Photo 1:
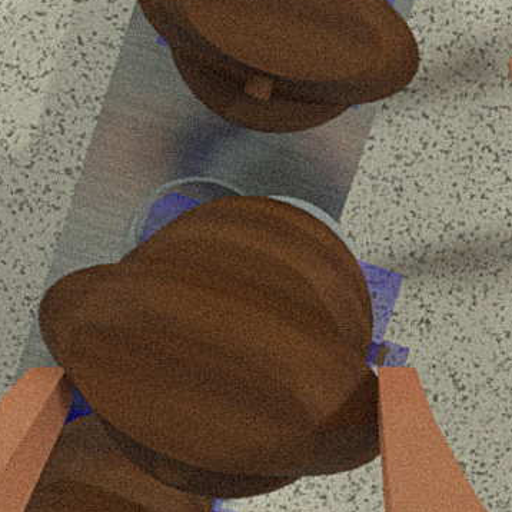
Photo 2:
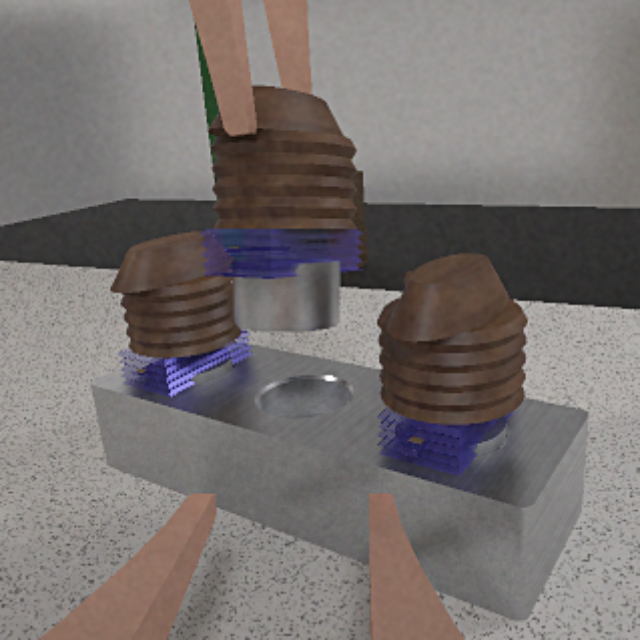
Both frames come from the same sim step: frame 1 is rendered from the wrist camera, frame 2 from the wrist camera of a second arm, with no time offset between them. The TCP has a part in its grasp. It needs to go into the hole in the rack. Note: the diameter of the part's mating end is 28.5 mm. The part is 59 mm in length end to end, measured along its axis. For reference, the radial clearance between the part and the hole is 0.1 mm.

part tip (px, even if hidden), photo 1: [278, 274]
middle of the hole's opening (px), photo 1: [198, 252]
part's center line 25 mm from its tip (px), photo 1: [249, 316]
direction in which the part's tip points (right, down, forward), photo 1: [0.12, -0.10, 0.99]
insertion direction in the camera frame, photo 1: [-0.08, -0.11, 0.99]
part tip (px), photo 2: [287, 324]
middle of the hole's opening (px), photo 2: [304, 394]
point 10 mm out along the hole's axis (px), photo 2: [302, 365]
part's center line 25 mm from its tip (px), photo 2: [286, 230]
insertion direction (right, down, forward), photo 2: [0.05, 0.94, 0.34]
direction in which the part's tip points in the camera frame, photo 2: [0.00, 0.99, 0.16]
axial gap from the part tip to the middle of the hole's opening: 28.6 mm
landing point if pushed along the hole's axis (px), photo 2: [296, 419]
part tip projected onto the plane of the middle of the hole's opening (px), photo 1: [276, 237]
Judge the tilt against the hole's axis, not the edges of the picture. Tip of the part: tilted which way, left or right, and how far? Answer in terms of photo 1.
11° to the right
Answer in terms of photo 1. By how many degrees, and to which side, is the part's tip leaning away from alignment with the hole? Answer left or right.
11 degrees, right
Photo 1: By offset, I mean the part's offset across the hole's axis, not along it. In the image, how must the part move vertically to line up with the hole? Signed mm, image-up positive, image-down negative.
-2.7 mm
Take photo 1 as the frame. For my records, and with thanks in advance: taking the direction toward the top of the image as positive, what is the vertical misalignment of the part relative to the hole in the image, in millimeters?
+2.7 mm
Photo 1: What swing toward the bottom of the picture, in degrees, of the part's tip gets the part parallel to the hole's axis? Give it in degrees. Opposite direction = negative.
0
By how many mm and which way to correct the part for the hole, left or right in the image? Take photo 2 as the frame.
3.0 mm right
